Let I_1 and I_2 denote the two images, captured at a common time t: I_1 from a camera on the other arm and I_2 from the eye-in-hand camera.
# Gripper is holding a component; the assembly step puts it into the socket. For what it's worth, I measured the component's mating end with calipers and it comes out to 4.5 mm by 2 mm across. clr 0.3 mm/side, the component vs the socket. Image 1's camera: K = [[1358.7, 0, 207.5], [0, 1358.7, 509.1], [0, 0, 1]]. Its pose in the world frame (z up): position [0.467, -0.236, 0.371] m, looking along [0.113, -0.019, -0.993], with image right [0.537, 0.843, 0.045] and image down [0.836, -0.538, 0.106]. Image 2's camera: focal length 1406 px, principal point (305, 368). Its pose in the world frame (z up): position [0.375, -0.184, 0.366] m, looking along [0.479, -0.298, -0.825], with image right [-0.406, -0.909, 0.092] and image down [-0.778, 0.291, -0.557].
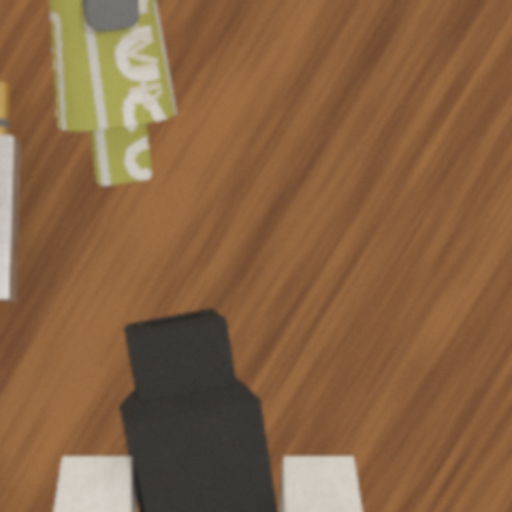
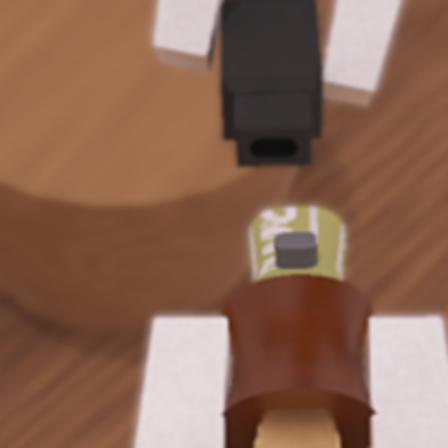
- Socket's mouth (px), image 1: (173, 319)
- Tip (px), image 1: (124, 180)
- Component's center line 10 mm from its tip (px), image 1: (108, 50)
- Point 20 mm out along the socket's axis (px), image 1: (130, 69)
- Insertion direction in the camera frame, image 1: [0.16, 0.94, 0.29]
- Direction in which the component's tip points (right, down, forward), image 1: [0.10, 0.89, 0.44]
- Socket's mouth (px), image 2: (273, 148)
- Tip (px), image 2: (297, 215)
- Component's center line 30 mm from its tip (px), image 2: (298, 401)
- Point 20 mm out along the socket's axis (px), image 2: (279, 277)
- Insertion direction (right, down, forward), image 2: [-0.04, -0.72, 0.69]
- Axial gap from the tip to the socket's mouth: 11.8 mm
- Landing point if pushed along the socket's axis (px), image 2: (293, 142)
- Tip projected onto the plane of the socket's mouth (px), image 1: (150, 324)

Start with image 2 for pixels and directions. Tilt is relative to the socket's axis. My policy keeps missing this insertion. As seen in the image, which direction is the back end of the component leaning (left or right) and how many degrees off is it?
Left, 2 degrees

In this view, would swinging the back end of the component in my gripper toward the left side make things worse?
Yes

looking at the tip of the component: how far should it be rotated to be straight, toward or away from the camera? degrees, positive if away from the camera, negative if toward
-10°

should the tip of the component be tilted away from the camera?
no

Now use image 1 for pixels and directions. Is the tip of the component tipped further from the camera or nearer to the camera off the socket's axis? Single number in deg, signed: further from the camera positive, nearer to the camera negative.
10
